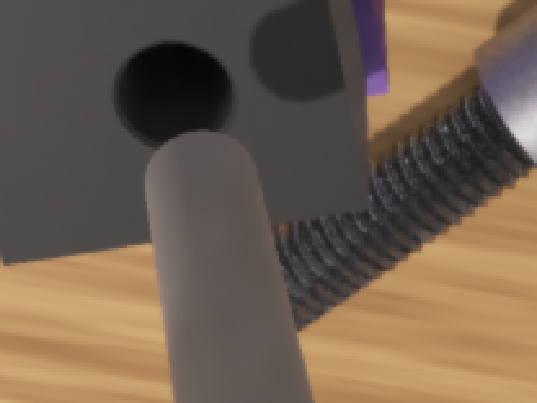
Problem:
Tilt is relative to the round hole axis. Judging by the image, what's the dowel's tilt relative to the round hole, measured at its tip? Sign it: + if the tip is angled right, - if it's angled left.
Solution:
-9°
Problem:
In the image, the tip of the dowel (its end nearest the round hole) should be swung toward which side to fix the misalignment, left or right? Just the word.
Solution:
right
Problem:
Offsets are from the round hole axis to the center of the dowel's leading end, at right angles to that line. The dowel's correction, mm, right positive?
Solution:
-2.8 mm
